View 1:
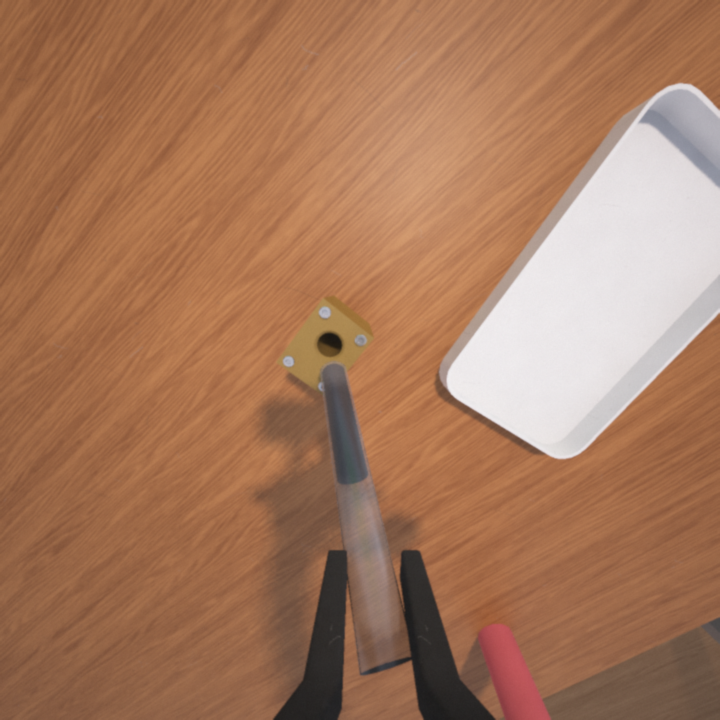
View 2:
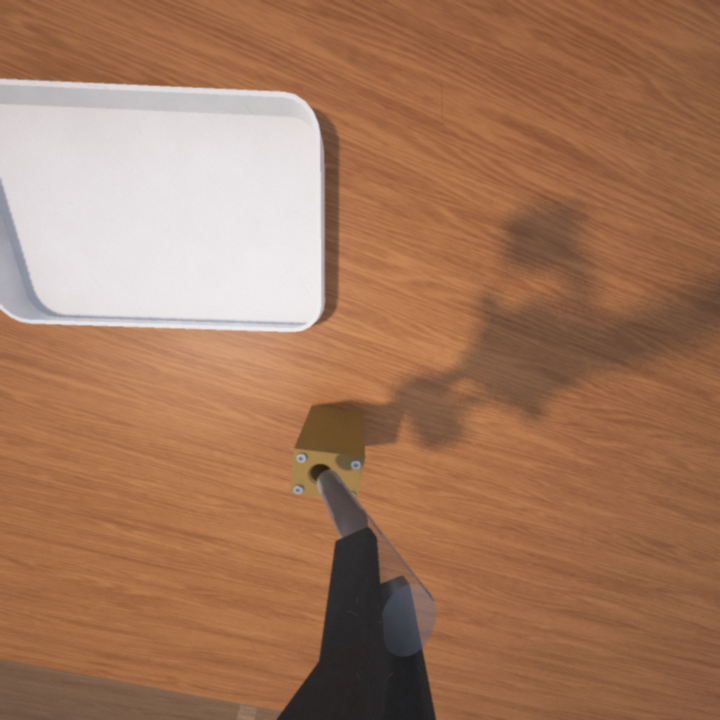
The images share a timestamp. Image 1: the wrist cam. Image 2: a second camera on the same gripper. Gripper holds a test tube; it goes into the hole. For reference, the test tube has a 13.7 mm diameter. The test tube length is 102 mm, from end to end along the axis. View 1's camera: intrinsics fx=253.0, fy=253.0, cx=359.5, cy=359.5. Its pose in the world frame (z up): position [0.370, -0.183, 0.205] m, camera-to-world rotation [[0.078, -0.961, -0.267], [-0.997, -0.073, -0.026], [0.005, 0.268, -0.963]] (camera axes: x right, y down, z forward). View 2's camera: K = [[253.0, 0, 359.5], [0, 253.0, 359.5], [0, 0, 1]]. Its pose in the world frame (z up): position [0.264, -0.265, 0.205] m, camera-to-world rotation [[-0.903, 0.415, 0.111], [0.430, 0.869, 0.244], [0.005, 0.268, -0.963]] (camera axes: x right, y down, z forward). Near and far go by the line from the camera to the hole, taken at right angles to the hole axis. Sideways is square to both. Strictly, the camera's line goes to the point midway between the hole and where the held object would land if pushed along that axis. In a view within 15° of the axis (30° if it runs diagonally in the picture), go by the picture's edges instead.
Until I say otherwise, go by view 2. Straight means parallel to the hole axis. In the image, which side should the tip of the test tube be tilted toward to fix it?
Right
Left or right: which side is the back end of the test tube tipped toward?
Right
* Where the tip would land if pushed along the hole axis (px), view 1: (335, 362)
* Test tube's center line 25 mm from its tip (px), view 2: (336, 496)
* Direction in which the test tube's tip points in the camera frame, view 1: [-0.21, -0.67, 0.72]
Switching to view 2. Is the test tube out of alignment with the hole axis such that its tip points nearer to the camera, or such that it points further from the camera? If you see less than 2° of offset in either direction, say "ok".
Further
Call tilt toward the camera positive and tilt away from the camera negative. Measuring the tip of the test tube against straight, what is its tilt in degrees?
-27°
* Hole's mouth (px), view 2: (320, 474)
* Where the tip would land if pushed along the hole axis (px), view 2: (330, 464)
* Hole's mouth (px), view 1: (329, 345)
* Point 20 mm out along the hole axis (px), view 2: (315, 498)
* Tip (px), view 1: (332, 369)
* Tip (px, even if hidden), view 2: (328, 481)
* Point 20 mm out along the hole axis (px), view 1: (324, 354)
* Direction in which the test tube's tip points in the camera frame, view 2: [-0.30, 0.15, 0.94]
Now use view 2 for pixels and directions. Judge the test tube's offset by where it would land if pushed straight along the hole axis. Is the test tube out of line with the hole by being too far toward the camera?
Yes
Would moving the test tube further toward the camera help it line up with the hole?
No
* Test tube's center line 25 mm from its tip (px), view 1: (340, 407)
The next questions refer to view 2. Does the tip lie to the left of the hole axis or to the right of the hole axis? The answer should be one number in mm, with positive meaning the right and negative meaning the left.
+5.3
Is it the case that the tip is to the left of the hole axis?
No
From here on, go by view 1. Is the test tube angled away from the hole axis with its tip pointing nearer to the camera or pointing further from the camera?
Nearer
